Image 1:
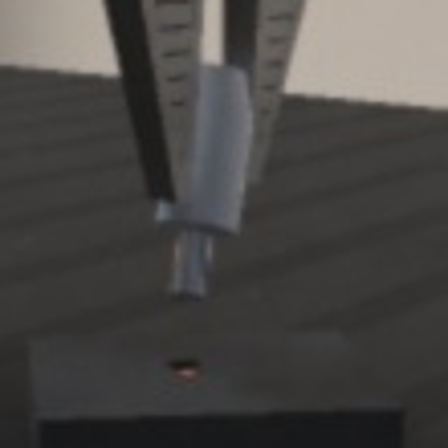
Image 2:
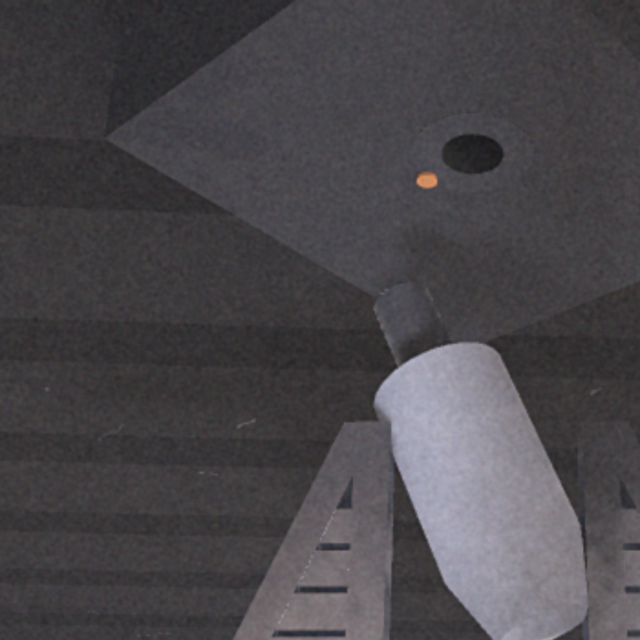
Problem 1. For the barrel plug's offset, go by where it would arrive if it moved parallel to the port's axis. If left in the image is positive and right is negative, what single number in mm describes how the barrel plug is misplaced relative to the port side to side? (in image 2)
+6.8 mm
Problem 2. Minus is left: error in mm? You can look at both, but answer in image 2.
-6.8 mm
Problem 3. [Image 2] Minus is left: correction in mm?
6.8 mm
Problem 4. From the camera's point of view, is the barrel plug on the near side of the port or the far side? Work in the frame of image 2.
The far side.
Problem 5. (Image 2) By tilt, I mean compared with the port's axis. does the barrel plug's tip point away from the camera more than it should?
yes
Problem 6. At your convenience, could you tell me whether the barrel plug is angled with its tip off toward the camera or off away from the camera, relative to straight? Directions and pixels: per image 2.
Away
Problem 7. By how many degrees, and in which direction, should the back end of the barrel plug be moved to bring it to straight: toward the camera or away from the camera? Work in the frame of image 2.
5.9°, away from the camera
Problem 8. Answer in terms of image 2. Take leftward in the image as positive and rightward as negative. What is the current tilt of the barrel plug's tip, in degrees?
21.2°
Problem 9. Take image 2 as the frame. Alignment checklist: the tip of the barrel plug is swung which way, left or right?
left
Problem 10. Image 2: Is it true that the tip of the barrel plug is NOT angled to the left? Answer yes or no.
no
